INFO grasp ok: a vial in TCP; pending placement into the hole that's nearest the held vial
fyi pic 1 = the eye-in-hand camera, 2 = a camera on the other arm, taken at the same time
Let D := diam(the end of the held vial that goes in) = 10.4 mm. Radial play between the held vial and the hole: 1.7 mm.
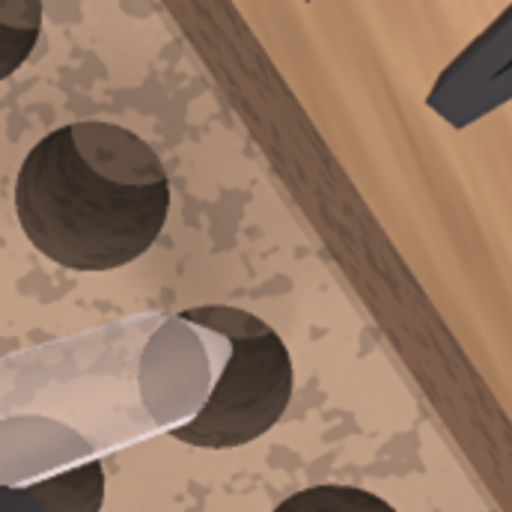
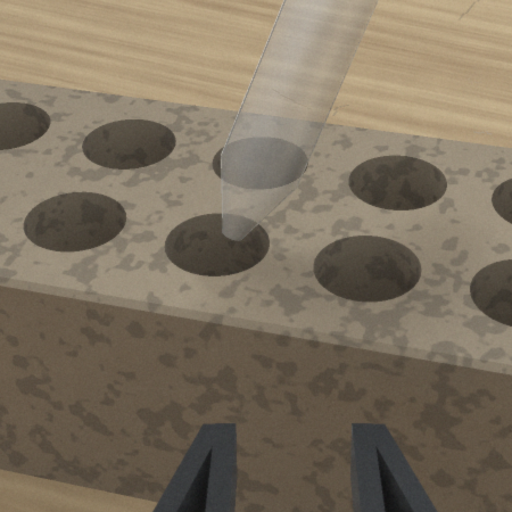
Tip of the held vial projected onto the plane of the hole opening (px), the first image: x=222, y=335
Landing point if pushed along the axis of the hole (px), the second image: x=233, y=259
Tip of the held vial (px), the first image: x=218, y=348
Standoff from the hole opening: 3.8 mm
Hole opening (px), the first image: x=214, y=377
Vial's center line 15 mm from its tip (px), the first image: x=119, y=383
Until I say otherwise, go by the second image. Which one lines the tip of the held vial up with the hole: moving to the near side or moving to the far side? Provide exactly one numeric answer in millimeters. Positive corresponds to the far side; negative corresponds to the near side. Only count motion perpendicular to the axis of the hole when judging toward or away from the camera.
+3.6
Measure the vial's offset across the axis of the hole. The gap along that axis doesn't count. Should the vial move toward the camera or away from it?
away
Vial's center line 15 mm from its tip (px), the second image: x=276, y=129
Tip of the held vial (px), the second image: x=231, y=235
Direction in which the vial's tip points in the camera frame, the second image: [-0.38, 0.86, 0.34]
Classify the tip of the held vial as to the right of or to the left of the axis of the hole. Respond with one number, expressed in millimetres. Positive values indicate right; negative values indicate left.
+1.9
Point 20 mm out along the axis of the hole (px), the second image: x=210, y=111
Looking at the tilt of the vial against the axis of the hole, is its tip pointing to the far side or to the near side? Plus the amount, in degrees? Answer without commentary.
15° to the near side
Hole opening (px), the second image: x=217, y=243
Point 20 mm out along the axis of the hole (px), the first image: x=194, y=452
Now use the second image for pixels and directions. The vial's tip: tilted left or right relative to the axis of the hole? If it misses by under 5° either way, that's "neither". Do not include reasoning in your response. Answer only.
Left
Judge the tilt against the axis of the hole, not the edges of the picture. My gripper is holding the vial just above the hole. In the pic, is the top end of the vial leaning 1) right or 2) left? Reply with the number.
1
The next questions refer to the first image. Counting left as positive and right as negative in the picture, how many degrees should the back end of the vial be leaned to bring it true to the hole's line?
-28°
